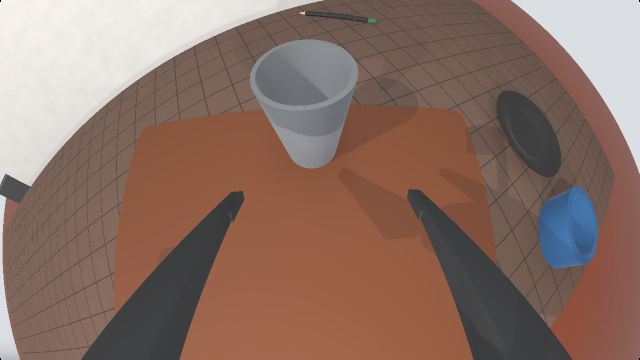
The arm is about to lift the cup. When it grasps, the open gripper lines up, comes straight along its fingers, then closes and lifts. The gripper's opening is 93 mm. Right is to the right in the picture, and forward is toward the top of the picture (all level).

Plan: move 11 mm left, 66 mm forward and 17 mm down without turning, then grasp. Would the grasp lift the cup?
Yes.

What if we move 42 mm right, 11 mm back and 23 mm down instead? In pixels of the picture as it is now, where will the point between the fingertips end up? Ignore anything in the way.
(390, 221)

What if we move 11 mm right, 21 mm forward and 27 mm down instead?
(341, 176)

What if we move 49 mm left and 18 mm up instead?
(227, 184)

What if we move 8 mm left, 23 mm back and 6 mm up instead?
(308, 235)
